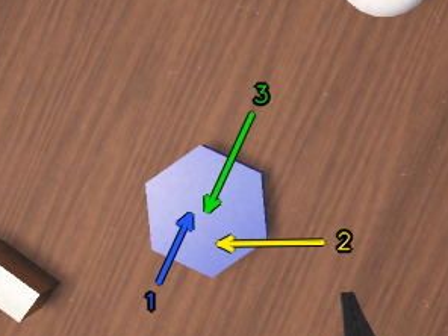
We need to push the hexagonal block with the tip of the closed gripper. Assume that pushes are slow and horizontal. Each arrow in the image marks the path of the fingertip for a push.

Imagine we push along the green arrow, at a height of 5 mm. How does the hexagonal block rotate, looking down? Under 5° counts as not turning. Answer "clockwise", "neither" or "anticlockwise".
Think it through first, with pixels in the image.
The push goes from (251, 114) to (207, 210).
In the image, it goes mostly down.
The center of mass is at (208, 209).
The push's line passes through the center of mass.
Pushing down, through the center of mass, slides it with almost no turn.
Answer: neither
